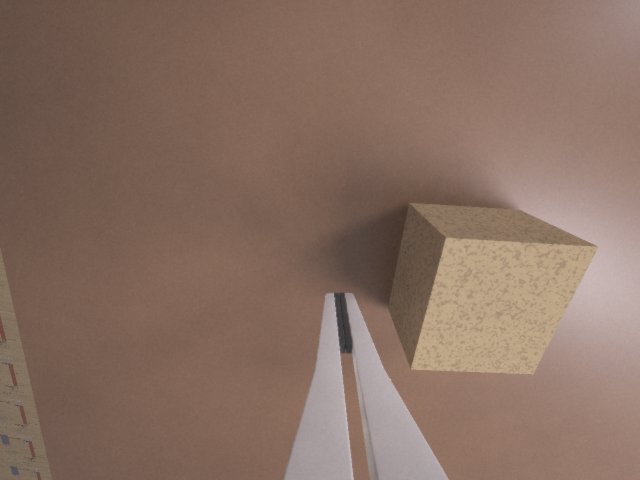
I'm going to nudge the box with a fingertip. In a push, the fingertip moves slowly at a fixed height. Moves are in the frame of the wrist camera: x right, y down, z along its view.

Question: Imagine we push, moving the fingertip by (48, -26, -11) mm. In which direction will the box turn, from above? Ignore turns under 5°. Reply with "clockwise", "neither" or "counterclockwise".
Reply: clockwise

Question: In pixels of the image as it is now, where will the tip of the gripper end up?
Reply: (448, 242)

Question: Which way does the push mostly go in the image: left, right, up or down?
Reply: right

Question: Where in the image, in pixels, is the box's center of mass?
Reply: (468, 284)

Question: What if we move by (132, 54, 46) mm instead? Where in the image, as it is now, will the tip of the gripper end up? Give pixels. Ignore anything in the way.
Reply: (540, 367)

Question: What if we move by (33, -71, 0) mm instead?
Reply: (407, 149)

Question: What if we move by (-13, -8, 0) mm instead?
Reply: (312, 280)

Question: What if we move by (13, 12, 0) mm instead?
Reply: (365, 321)

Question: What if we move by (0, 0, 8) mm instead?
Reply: (337, 293)
